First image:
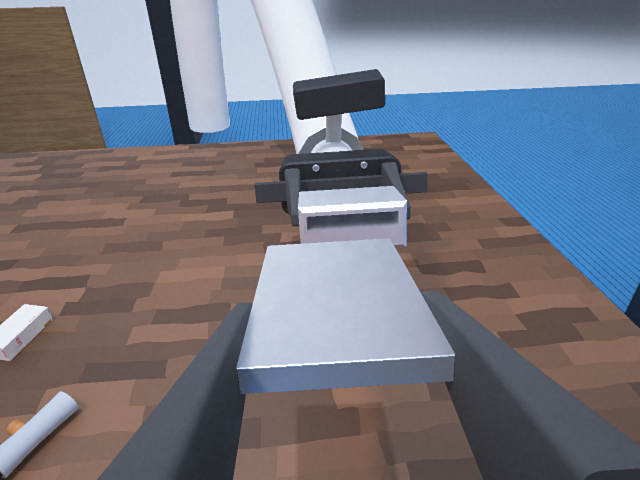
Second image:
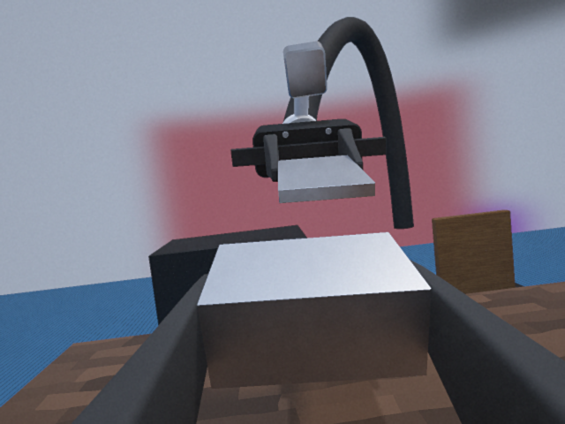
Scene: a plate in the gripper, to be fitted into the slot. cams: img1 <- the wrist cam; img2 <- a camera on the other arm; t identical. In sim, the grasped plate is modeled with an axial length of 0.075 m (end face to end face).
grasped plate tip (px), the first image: [329, 250]
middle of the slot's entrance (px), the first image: [352, 220]
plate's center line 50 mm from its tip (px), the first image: [338, 315]
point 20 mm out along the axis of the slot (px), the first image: [356, 233]
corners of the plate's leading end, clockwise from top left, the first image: [267, 245], [389, 238], [389, 254], [269, 262]
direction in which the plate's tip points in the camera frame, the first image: [-0.02, -0.32, 0.95]
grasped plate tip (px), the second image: [326, 193]
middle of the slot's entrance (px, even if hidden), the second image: [305, 257]
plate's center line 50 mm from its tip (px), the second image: [316, 170]
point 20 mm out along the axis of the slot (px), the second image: [302, 235]
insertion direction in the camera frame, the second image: [0.00, 0.30, -0.95]
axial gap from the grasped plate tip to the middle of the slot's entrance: 5.62 cm
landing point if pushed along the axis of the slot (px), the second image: [347, 238]
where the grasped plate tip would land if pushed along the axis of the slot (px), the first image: [323, 211]
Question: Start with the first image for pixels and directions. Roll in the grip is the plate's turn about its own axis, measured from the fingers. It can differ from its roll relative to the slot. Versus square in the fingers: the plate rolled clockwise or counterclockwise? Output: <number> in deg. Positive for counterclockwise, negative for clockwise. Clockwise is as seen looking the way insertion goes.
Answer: 0.0
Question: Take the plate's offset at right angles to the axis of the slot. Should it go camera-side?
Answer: No.
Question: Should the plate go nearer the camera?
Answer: No
